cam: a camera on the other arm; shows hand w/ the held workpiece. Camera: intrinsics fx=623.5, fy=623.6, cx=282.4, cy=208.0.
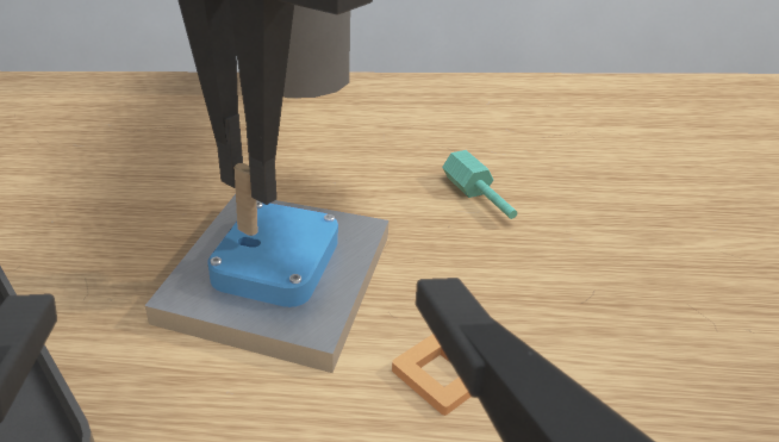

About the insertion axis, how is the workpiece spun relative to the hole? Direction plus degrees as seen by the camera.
CW 24°

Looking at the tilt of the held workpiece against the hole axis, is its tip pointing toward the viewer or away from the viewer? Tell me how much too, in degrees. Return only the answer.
toward, 2°

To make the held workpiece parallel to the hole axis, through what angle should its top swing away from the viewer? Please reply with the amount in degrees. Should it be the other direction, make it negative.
-2

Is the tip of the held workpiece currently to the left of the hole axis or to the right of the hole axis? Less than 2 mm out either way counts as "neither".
neither

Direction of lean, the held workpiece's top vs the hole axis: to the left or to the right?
right
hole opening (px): (248, 241)
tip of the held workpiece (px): (247, 230)
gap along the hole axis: 6.8 mm
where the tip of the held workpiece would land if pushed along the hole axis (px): (248, 242)
